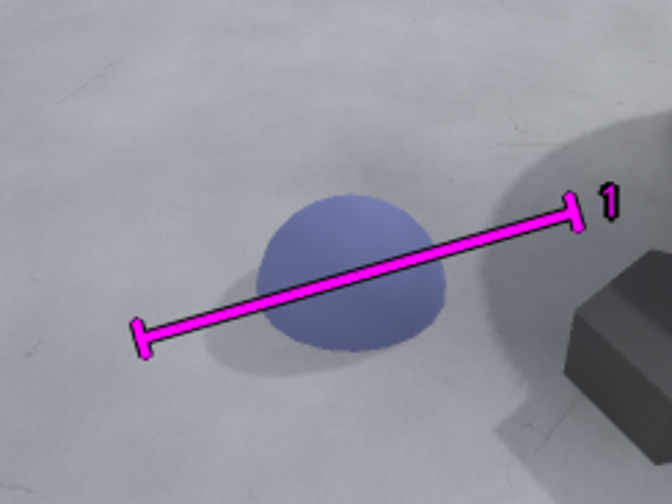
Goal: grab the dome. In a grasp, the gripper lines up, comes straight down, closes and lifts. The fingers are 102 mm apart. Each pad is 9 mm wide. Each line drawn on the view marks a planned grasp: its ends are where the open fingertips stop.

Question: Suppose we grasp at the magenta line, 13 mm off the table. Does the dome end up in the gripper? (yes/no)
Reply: no
